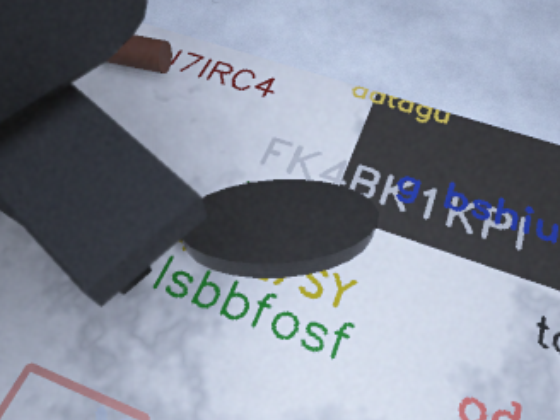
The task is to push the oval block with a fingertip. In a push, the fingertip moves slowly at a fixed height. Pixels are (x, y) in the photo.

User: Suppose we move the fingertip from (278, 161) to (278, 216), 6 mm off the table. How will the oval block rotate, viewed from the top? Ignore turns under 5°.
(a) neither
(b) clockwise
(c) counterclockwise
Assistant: a

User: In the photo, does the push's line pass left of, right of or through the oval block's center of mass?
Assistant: Through it

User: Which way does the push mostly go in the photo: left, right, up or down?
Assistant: down
